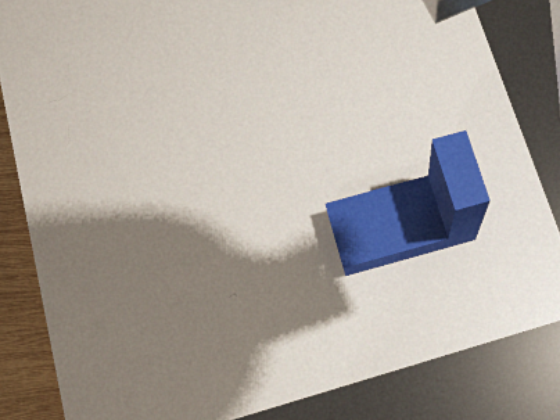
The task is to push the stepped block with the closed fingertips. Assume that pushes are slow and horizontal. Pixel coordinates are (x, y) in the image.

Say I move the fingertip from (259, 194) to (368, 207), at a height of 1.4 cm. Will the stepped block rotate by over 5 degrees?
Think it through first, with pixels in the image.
In the image, it goes mostly right.
The center of mass is at (420, 210).
The push's line passes through the center of mass.
Pushing right, through the center of mass, slides it with almost no turn.
Answer: No.
